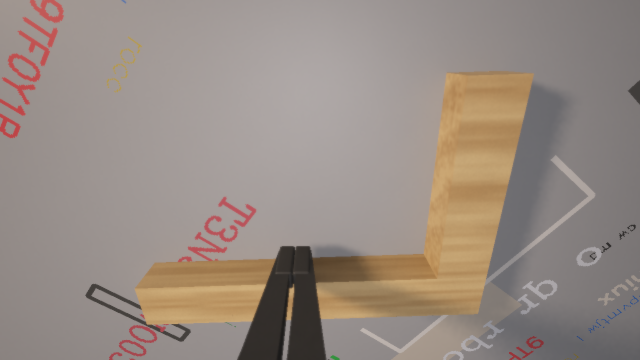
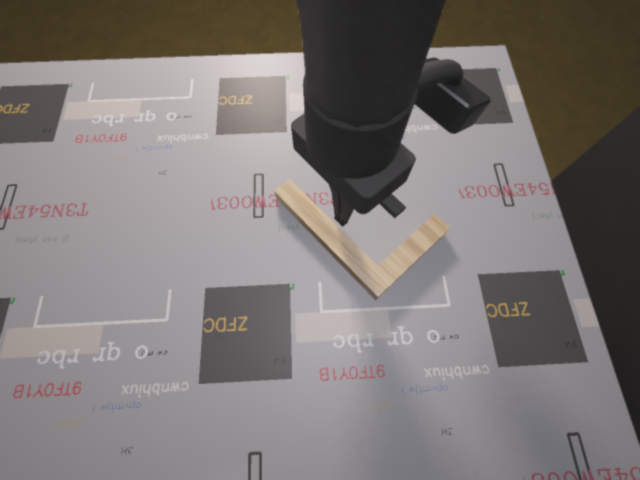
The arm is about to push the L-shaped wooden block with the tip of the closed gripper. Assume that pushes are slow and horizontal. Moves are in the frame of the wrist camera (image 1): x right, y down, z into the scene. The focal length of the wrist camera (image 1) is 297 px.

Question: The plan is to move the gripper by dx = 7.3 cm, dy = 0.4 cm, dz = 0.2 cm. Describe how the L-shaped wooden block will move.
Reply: It slides along with almost no turn.

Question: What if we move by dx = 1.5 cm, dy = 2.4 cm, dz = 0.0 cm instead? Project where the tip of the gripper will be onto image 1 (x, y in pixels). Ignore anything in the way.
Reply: (330, 310)
